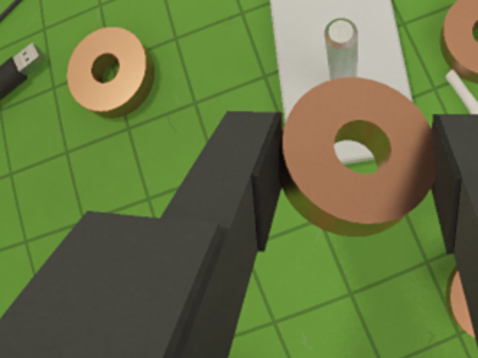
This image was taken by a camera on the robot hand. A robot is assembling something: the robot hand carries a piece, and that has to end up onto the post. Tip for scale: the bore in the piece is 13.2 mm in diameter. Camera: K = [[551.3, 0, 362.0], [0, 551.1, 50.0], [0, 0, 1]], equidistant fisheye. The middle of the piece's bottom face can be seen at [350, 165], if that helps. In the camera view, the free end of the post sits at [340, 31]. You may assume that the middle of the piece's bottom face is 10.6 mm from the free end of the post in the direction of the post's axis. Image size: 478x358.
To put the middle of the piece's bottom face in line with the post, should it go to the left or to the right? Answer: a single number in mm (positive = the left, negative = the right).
0.3
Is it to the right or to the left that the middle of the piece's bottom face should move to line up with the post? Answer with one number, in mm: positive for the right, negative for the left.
-0.3
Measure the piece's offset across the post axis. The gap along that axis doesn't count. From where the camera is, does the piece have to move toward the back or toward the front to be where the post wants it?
back
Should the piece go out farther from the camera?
Yes
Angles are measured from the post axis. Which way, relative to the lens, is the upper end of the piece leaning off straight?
Away from the lens
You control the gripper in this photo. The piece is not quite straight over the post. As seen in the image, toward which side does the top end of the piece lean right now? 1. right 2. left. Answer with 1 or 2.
1
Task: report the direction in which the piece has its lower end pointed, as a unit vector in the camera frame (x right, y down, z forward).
[-0.26, 0.55, 0.79]
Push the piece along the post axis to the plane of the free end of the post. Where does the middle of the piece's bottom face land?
[350, 172]
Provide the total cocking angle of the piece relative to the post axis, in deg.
19 degrees
